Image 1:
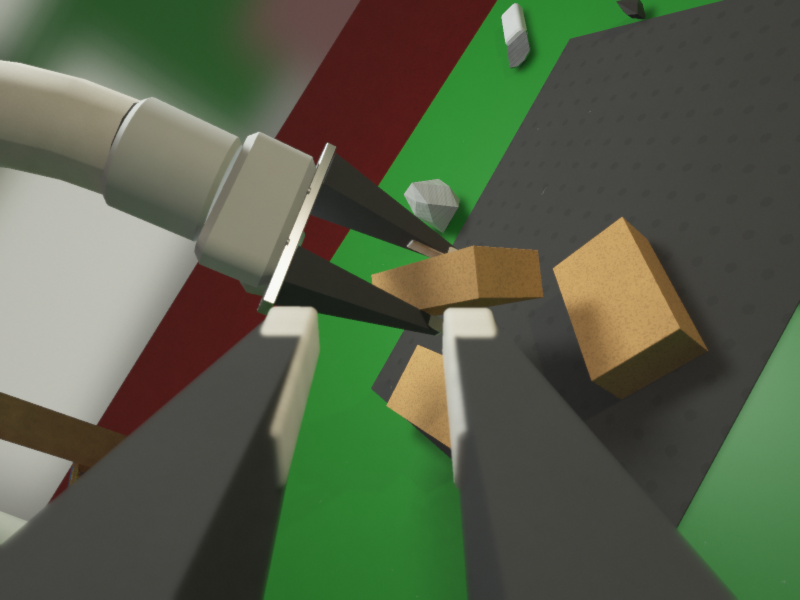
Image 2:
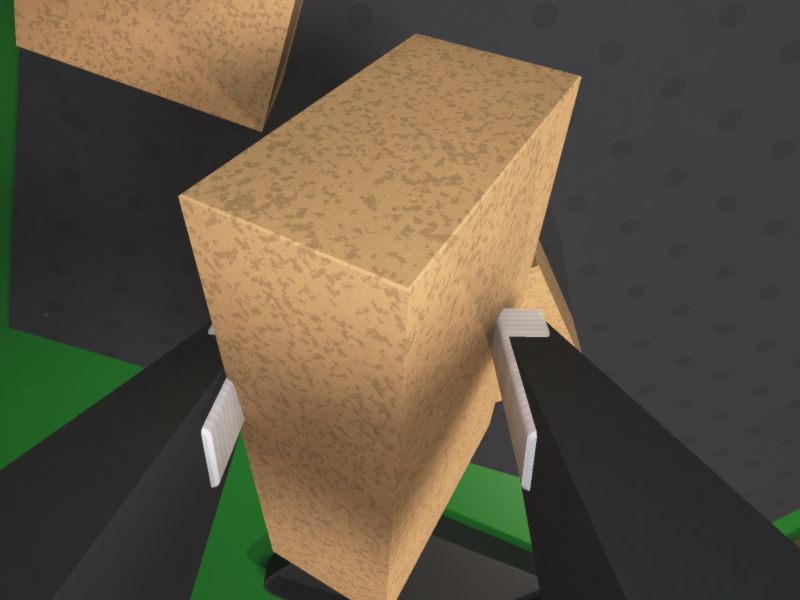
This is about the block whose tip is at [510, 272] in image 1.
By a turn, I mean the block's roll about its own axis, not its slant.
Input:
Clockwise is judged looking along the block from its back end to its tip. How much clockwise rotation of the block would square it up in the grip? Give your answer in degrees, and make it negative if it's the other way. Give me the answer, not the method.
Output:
-28
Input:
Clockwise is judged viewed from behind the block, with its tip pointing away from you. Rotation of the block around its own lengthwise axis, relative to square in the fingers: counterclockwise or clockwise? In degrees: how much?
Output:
clockwise, 28°
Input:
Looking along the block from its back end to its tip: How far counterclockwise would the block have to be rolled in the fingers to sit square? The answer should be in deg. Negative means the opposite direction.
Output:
28
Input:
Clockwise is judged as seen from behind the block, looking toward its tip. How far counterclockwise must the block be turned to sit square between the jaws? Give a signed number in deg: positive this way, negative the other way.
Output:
28
